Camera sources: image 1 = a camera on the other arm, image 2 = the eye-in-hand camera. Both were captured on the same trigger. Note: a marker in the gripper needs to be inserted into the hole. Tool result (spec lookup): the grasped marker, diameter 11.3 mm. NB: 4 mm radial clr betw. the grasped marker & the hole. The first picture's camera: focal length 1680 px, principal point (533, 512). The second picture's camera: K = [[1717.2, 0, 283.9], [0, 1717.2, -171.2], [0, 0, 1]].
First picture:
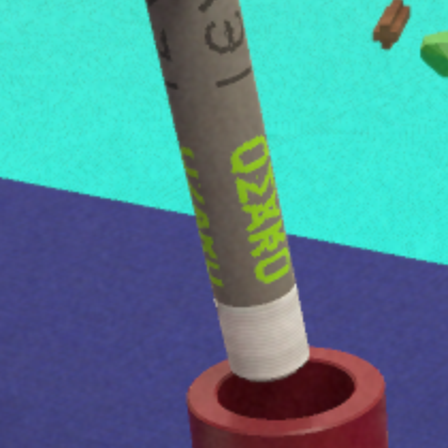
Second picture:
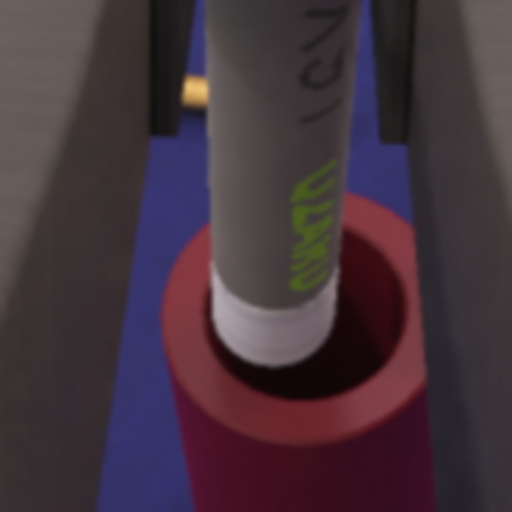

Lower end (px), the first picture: (271, 364)
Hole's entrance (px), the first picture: (285, 387)
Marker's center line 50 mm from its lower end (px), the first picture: (196, 17)
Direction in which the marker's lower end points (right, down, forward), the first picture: [0.10, 0.81, 0.57]
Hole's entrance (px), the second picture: (304, 306)
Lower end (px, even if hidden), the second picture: (273, 312)
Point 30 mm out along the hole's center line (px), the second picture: (290, 114)
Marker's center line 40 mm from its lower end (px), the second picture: (280, 80)
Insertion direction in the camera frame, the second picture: [0.05, 0.73, 0.69]
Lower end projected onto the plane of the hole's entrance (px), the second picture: (274, 324)
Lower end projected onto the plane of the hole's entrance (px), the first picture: (272, 379)
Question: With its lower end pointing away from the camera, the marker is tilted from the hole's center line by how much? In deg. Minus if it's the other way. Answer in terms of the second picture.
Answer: +6
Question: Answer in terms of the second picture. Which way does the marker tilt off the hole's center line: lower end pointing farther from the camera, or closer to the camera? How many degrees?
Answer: Farther, 6 degrees
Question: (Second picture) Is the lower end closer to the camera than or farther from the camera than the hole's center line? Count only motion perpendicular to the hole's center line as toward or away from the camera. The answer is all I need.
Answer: Closer
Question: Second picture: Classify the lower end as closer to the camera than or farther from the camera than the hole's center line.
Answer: Closer
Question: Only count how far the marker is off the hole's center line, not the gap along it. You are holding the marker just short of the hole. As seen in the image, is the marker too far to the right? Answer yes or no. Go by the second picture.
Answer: No
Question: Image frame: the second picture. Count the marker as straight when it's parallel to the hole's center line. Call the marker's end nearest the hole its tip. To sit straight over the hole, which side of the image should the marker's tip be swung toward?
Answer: Right
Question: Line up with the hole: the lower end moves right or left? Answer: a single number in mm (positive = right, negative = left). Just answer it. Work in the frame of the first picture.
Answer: +1.8
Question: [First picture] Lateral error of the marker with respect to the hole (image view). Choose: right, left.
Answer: Left
